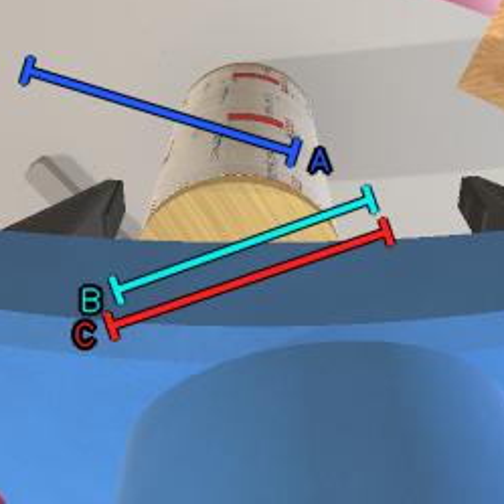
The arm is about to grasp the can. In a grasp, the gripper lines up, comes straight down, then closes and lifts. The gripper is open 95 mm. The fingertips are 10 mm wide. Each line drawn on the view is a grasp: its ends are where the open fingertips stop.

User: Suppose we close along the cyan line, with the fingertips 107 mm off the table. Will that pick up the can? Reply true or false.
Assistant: true
